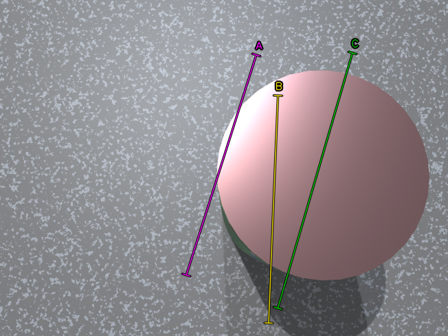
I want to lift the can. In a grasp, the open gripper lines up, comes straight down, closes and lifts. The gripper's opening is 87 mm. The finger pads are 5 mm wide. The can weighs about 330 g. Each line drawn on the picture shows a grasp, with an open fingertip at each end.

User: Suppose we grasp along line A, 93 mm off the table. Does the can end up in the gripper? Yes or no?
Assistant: No
